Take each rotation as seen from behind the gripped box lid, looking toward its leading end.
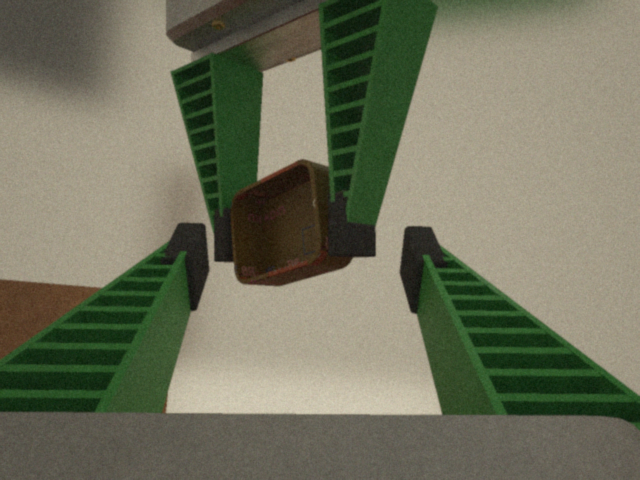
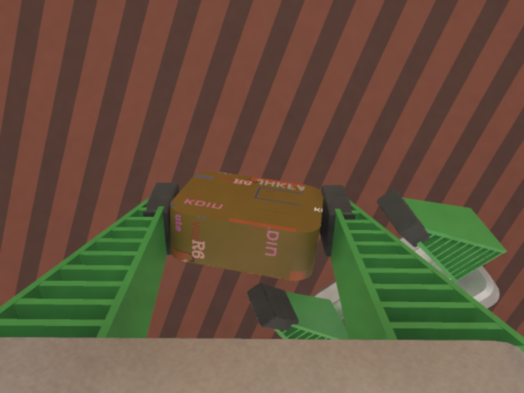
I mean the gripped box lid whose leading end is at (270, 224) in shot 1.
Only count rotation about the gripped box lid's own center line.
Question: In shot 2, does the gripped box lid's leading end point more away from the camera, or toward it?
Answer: Away
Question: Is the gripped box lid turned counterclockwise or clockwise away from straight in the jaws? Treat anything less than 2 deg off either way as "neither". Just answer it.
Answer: Clockwise
